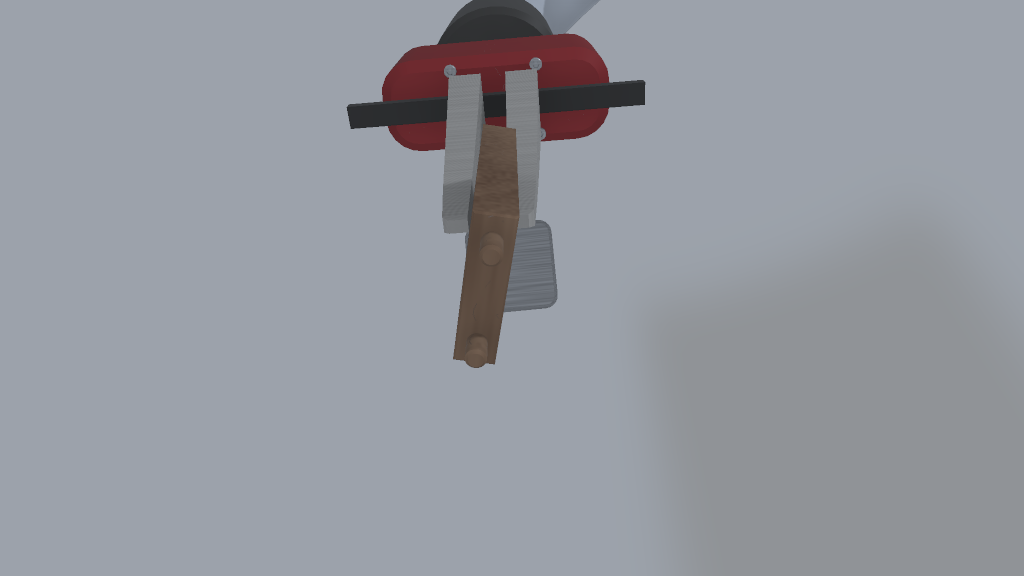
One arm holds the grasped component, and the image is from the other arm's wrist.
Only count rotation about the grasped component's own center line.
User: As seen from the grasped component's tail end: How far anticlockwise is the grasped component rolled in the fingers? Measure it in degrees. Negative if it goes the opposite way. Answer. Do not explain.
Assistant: 13
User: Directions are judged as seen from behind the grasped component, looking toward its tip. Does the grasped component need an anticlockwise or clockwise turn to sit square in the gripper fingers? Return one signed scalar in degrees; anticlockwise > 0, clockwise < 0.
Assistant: -13
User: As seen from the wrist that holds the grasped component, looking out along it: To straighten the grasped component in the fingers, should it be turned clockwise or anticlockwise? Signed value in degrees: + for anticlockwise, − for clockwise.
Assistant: -13
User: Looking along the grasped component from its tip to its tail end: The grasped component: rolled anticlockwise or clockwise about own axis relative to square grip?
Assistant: clockwise
